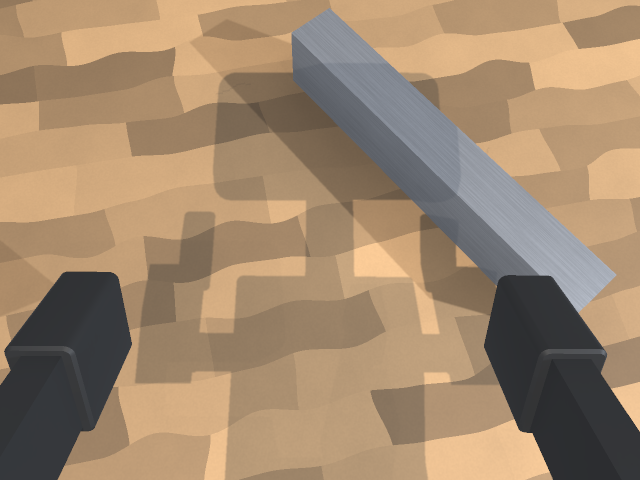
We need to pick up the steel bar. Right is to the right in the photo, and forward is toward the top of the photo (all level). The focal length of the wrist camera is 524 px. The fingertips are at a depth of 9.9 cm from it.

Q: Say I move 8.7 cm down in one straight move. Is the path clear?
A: No.

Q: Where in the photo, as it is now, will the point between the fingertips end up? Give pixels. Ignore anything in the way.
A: (308, 367)

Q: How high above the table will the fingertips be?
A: -0.4 cm
